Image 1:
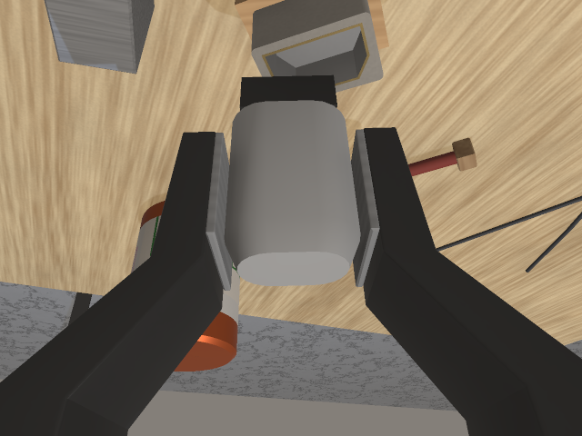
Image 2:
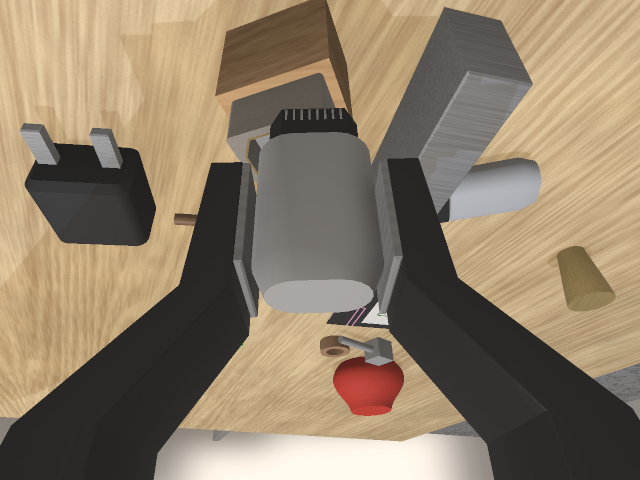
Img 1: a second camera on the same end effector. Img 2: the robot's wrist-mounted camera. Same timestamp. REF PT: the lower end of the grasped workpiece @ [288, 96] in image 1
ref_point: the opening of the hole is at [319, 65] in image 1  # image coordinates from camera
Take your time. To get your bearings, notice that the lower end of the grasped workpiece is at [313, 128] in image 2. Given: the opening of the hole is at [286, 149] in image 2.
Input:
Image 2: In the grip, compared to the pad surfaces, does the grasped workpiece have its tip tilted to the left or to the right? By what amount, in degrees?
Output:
0°

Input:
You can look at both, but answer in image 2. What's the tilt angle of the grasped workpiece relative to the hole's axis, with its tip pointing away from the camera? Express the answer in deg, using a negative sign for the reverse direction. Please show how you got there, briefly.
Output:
If it were straight, the grasped workpiece would be seen about 40° from end-on
It's seen about 40° from end-on
Its back end leans 40 - 40 = 0°
Answer: 0

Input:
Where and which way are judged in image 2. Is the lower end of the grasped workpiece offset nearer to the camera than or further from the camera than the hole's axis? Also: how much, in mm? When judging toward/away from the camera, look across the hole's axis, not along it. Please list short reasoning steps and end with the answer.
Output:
Image 2: tip at [313, 128], hole at [286, 149]
Image 1: tip at [288, 96], hole at [319, 65]
Let g be the gap along the axis, d the offset away from image 2's camera, and s the offset to the right in image 2
s ≈ 6.7 mm
In image 2 it looks -5.2 mm out along the axis: 0.68 g + 0.73 d - 0.03 s = -5.2
In image 1 it looks 6.0 mm out along the axis: 0.6 g - 0.79 d - 0.13 s = 6.0
Solving: g = 1.1 mm, d = -7.9 mm
Answer: nearer, 7.9 mm

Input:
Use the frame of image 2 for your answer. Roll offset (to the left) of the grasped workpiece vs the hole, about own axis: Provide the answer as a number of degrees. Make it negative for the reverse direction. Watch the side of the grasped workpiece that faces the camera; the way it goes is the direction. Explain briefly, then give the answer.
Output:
Across its tip, its midline runs from [270, 129] to [356, 127]
Matched to the hole, that would run from [274, 140] to [354, 116]
So it's rolled about 19° to the right
Answer: -19
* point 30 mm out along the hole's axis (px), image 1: [329, 169]
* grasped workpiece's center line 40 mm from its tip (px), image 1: [292, 244]
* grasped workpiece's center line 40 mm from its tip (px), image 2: [317, 272]
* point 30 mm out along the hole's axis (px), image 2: [284, 247]
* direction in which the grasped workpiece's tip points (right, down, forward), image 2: [-0.02, -0.83, 0.56]
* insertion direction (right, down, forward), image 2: [-0.02, -0.83, 0.56]
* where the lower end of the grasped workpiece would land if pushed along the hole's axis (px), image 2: [313, 125]
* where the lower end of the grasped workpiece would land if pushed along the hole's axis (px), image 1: [287, 93]
